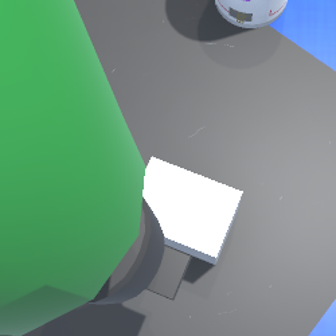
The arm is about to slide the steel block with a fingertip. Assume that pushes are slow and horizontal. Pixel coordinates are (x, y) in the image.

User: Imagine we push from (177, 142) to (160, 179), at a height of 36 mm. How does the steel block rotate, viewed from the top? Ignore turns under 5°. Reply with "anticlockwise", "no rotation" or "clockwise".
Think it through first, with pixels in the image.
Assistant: In the image, it goes mostly down.
The center of mass is at (185, 214). Projected to the push's height, it's at (184, 210).
The push's line passes left of the center of mass.
Pushing down, left of the center of mass, turns it counterclockwise.
Answer: anticlockwise
